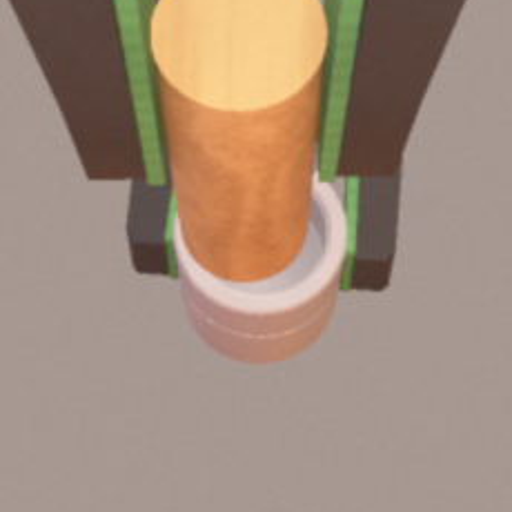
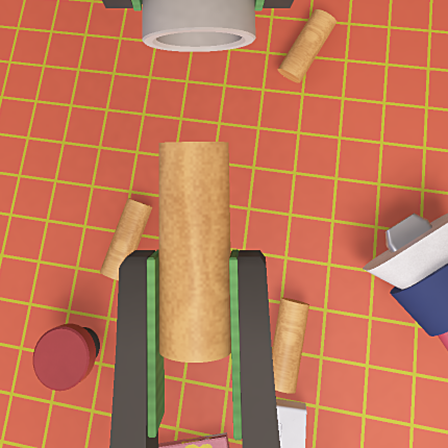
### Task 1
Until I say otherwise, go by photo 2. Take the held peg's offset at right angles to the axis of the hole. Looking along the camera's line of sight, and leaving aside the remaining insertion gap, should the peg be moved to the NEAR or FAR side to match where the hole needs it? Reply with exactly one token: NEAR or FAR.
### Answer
NEAR
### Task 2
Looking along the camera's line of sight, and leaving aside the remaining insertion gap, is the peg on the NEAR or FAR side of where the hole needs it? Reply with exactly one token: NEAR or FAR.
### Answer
FAR
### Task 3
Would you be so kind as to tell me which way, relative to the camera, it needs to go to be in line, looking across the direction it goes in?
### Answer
Toward the camera
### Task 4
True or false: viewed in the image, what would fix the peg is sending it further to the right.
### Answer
True
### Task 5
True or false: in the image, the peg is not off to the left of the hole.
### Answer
False
